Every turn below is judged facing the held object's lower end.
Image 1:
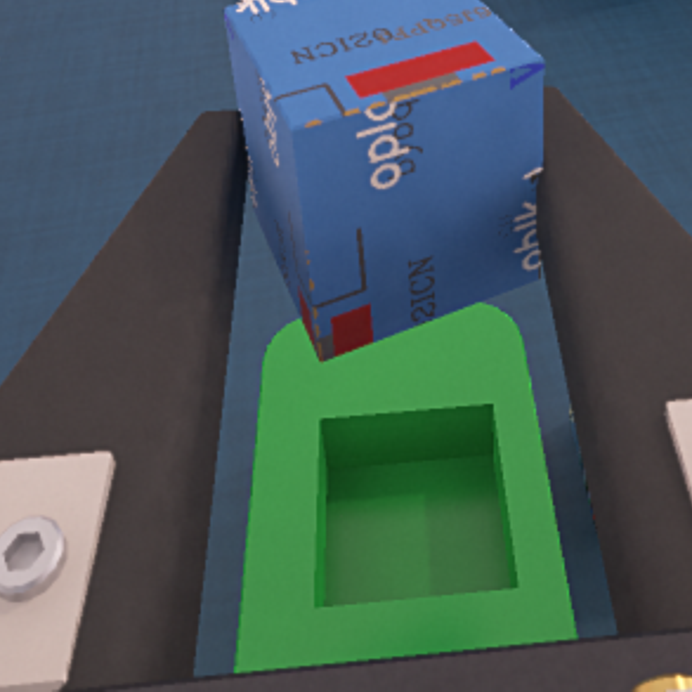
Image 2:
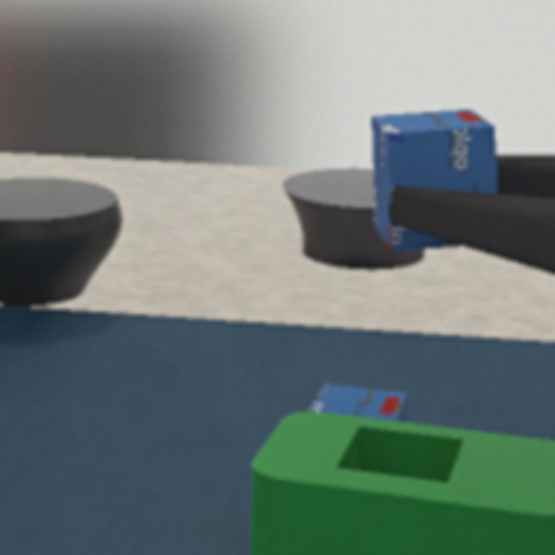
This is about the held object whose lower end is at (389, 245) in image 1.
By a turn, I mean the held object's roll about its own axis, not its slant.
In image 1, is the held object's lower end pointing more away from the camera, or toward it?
Away
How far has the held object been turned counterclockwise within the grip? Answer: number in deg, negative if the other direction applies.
-20
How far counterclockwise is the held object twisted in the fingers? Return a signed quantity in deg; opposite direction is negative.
-20
